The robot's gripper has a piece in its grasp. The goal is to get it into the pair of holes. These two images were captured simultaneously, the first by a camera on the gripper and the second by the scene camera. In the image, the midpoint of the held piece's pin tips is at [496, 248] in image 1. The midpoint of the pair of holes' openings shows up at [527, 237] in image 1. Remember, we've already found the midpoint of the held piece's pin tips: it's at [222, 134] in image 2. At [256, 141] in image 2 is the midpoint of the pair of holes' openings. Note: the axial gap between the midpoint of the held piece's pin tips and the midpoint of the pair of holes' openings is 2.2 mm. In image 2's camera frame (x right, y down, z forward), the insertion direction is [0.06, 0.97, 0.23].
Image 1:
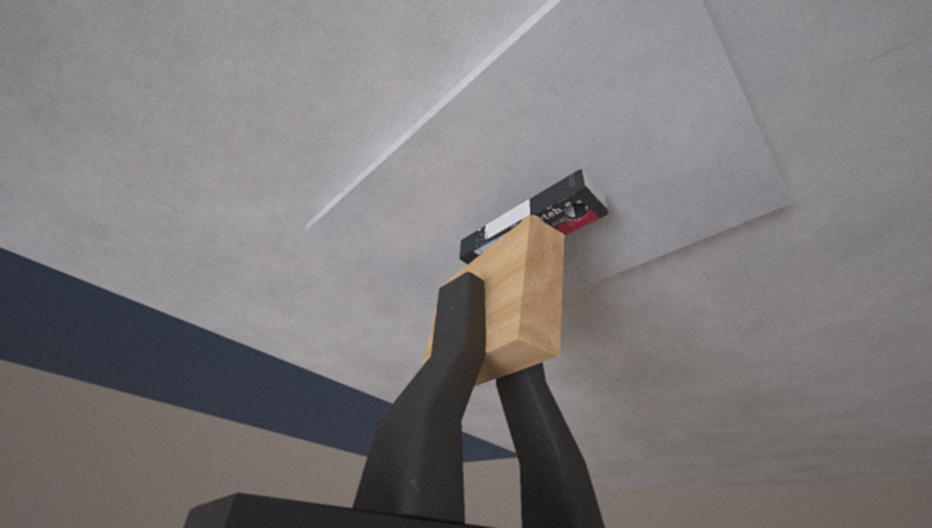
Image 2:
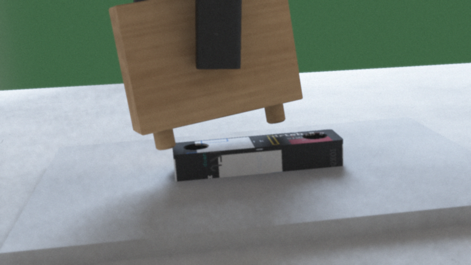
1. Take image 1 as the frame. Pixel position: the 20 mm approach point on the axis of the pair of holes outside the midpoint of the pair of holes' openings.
[530, 282]

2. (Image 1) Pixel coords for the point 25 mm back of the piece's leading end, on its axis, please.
[487, 305]

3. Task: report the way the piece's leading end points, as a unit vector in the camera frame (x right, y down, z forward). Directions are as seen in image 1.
[0.17, -0.80, 0.57]

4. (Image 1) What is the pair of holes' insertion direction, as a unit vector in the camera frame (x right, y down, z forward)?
[0.05, -0.80, 0.60]

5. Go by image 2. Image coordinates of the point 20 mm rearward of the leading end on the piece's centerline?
[212, 78]

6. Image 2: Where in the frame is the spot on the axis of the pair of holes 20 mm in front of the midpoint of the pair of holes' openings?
[252, 84]

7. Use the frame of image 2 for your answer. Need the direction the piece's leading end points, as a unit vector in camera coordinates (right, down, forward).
[0.17, 0.97, 0.18]

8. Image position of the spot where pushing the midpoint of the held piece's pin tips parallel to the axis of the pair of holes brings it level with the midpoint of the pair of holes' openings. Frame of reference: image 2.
[223, 140]

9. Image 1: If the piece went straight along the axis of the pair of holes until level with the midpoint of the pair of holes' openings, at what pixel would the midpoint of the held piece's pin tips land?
[496, 243]

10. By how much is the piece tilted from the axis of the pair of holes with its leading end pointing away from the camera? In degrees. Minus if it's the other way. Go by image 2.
-3

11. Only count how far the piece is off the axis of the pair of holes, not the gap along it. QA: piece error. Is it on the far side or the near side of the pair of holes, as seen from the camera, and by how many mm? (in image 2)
Far side, 3.6 mm

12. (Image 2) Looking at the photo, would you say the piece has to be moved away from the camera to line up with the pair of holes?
No

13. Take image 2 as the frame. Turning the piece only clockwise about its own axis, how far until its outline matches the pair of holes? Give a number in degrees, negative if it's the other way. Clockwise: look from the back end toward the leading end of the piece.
14

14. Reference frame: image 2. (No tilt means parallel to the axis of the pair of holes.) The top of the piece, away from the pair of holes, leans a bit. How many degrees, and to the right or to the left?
6° to the left

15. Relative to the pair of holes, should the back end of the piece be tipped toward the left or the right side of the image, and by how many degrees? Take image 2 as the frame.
Toward the right side, 6 degrees

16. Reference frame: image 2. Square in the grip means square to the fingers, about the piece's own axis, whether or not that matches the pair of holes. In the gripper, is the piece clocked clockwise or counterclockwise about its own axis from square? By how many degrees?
Counterclockwise, 14°

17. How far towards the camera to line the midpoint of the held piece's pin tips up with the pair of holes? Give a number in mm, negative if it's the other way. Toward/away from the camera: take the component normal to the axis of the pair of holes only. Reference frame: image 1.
2.9

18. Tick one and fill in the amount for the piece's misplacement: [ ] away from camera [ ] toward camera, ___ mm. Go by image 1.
Away from camera, 2.9 mm
